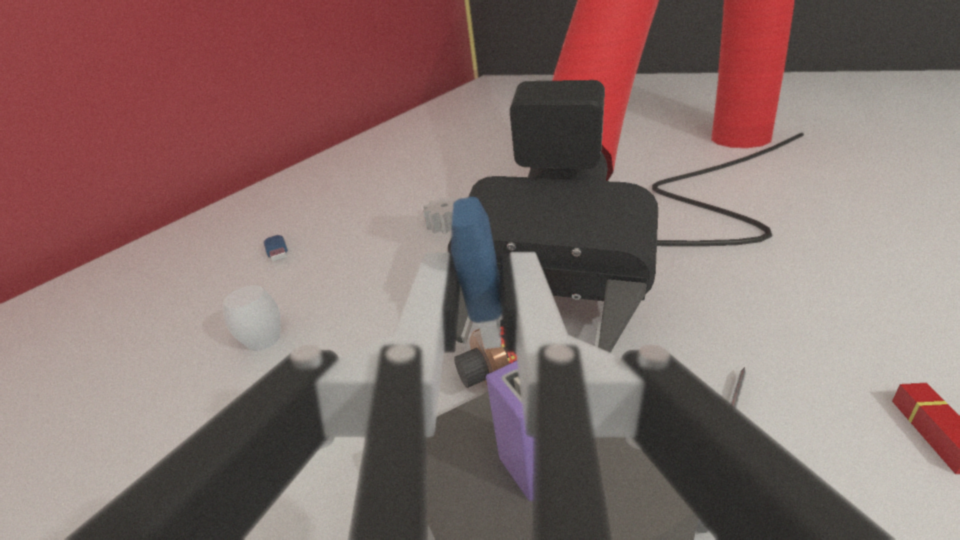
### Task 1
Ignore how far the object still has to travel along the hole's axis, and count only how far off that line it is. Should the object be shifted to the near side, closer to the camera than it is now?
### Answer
No

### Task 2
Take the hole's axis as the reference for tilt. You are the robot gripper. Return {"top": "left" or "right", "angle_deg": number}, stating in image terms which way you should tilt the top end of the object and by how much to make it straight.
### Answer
{"top": "right", "angle_deg": 2.9}

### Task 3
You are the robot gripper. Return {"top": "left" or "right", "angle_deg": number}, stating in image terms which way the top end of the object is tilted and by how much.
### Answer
{"top": "left", "angle_deg": 2.9}

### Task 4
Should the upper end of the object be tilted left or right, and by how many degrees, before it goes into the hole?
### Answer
Right, 2.9 degrees

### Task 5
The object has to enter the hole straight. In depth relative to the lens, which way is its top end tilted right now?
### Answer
Toward the lens

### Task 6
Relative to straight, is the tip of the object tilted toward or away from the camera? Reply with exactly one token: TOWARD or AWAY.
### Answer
AWAY

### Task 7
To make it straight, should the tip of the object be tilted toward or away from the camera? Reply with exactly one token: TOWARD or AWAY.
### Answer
TOWARD

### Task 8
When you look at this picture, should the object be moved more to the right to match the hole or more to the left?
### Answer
right

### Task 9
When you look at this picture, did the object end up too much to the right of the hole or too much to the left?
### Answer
left

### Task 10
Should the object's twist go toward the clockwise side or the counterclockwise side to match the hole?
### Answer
counterclockwise

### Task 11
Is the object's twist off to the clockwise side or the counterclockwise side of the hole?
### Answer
clockwise
